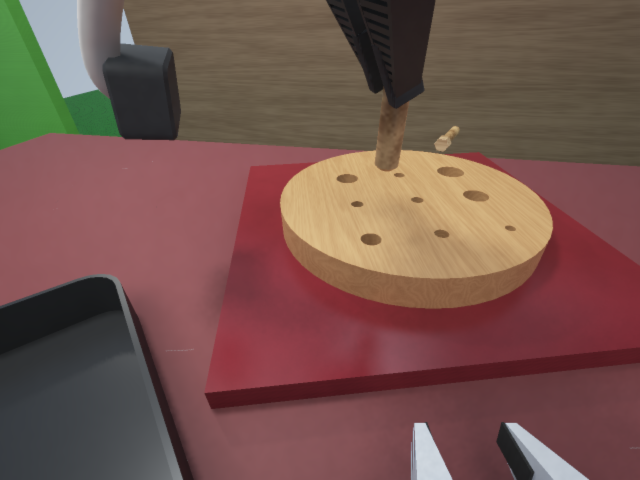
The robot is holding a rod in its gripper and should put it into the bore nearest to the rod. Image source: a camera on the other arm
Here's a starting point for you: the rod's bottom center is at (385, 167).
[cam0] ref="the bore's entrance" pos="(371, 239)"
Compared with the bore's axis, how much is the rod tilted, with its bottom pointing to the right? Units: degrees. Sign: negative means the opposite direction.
-2

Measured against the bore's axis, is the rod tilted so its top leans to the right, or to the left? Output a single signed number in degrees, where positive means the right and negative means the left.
2

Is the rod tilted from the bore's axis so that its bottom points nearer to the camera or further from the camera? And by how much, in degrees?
4° further

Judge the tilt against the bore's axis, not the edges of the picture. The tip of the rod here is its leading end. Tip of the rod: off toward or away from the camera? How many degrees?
Away, 4°
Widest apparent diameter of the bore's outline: 21 px
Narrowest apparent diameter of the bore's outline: 12 px
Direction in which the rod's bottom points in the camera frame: [0.00, 0.77, 0.64]

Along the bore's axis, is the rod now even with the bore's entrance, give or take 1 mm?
No
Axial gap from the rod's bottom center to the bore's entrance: 45 mm
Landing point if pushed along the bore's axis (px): (379, 239)
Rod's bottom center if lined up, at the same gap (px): (376, 167)
